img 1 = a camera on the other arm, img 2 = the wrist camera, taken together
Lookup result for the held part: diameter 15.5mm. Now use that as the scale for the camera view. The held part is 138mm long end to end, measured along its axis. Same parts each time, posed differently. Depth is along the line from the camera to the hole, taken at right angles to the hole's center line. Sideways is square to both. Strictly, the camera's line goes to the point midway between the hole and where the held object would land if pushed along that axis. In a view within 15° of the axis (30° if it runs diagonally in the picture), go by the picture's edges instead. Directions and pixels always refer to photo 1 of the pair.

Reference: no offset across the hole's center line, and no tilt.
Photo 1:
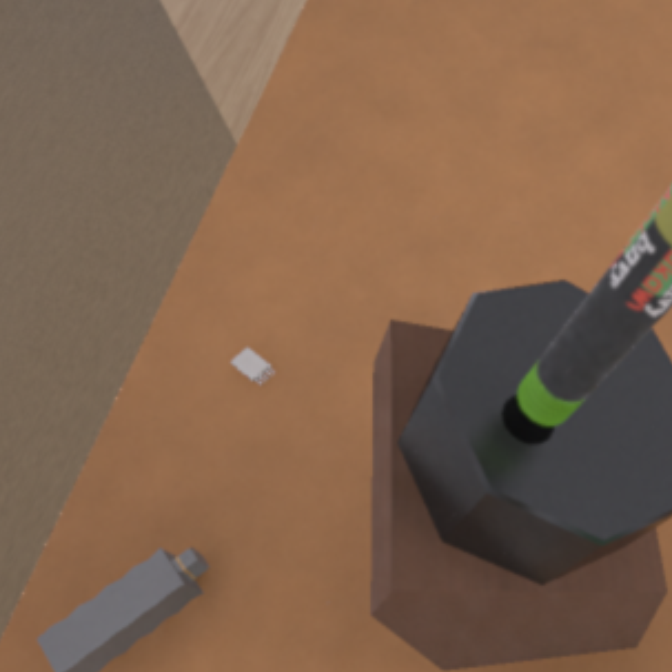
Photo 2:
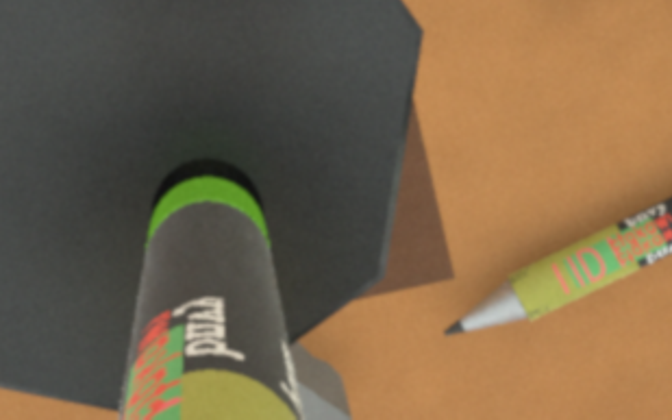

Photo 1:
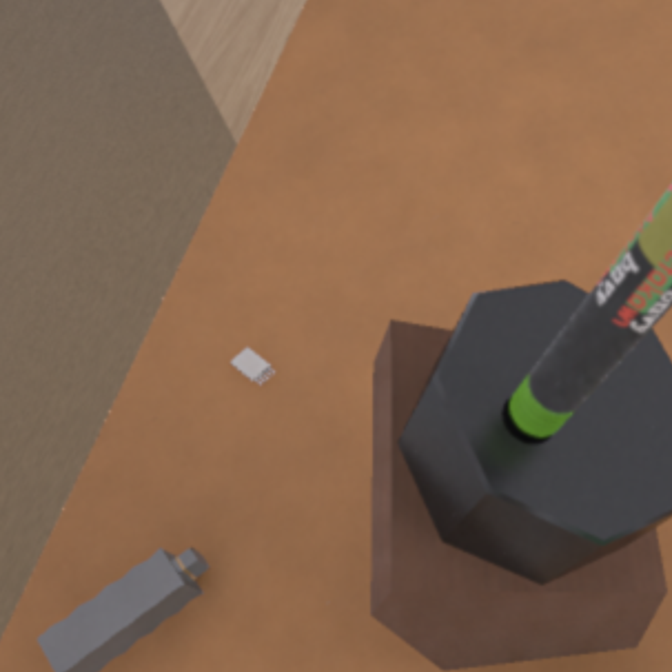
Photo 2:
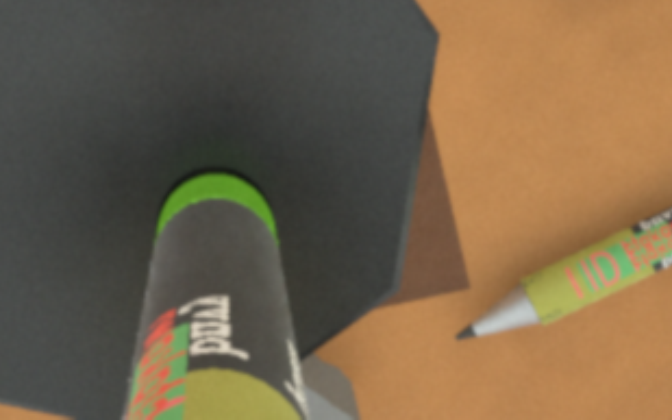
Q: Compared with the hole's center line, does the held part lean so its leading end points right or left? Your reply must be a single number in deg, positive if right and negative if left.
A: 0
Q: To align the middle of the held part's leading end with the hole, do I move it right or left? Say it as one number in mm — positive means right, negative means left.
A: 0
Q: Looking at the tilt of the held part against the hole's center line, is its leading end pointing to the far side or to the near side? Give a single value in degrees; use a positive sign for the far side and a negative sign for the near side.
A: 0
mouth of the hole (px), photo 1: (528, 419)

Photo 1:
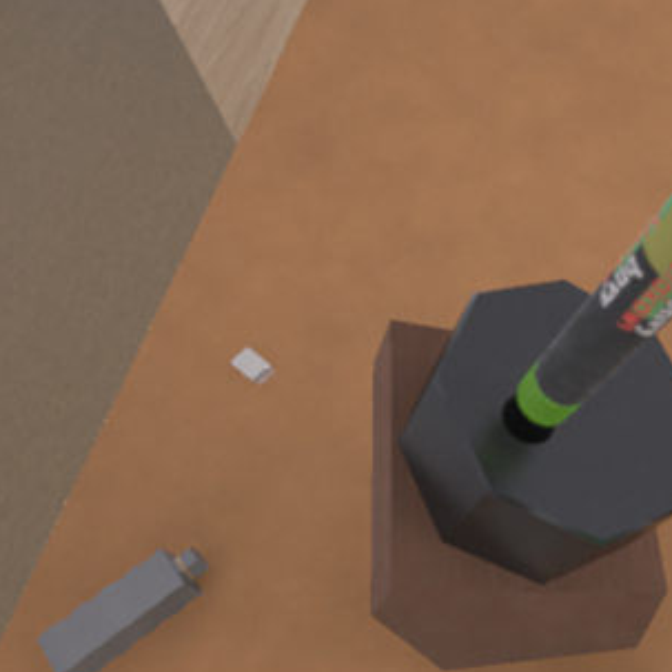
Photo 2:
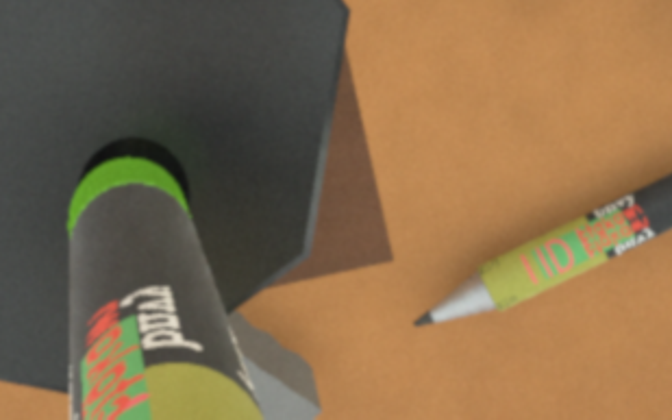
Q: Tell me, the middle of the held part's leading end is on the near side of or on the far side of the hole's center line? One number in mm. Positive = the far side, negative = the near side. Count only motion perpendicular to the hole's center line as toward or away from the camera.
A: 0
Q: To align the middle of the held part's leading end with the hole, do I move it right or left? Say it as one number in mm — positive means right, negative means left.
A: 0
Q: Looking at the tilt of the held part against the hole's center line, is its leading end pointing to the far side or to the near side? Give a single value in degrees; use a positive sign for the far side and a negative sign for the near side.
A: 7
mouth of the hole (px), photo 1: (528, 419)

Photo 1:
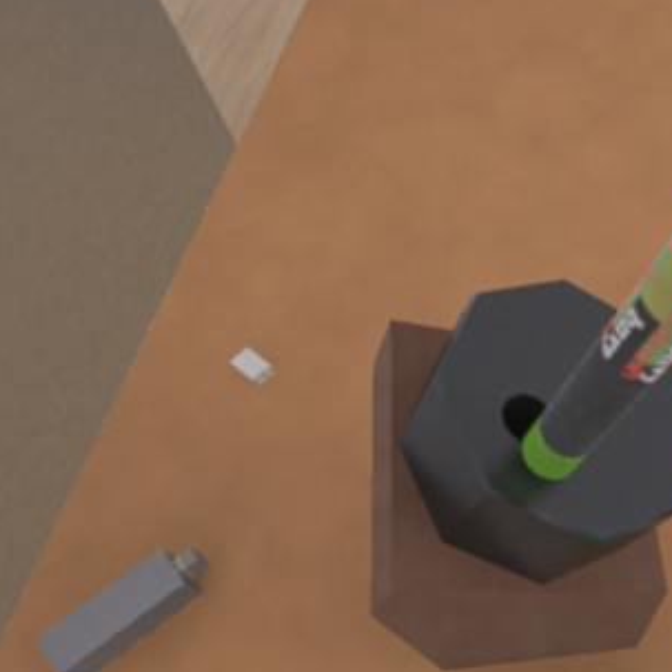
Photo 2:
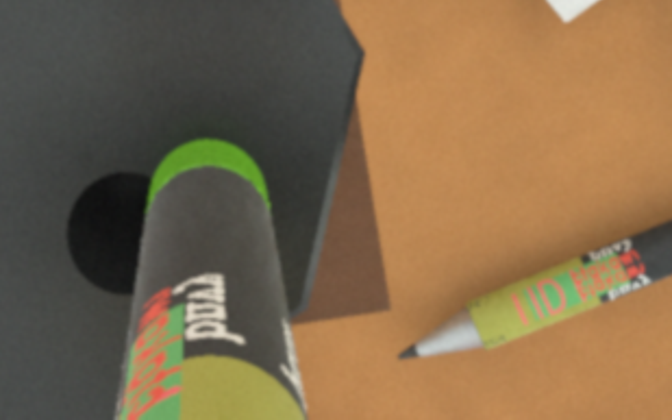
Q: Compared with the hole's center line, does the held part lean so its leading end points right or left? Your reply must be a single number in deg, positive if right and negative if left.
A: 3
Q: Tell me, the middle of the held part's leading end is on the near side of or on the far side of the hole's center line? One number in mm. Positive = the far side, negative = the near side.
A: -6
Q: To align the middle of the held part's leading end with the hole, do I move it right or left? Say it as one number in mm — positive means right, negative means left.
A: -11
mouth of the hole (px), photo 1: (528, 419)
